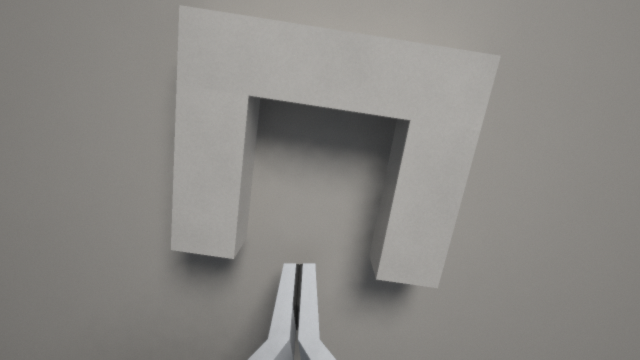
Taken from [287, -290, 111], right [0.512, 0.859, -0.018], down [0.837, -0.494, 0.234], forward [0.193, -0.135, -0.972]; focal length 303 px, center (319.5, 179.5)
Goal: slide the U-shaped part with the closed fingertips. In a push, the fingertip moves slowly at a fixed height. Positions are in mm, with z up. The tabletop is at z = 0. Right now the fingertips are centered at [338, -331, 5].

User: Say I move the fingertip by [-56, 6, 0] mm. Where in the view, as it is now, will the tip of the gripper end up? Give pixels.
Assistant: [231, 145]

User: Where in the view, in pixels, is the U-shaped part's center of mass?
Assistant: [325, 137]

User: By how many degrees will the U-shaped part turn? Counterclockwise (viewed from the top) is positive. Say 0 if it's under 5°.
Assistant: -19

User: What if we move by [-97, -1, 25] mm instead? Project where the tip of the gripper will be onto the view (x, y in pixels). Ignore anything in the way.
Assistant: [85, 32]

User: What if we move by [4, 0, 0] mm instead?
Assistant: [306, 285]

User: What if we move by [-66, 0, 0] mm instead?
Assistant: [201, 130]
